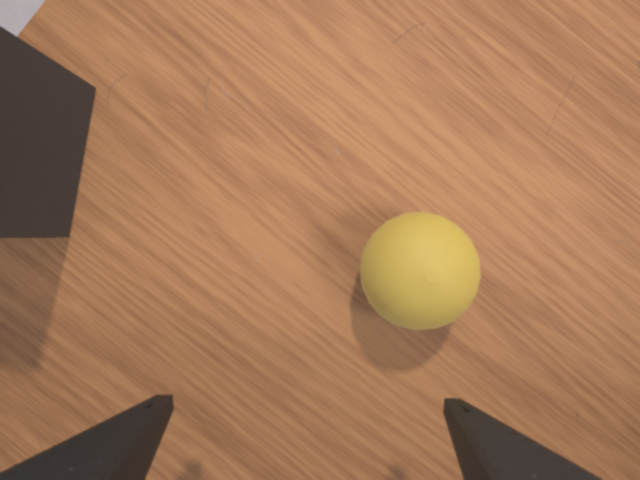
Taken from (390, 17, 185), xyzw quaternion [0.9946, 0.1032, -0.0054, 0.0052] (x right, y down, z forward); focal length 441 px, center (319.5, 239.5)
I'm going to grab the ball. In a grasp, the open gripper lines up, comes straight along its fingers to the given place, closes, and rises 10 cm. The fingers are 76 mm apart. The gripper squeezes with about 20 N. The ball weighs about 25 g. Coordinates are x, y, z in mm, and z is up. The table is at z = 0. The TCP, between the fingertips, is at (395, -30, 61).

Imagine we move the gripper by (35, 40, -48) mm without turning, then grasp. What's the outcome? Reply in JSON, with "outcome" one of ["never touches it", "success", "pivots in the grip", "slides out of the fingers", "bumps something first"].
{"outcome": "success"}
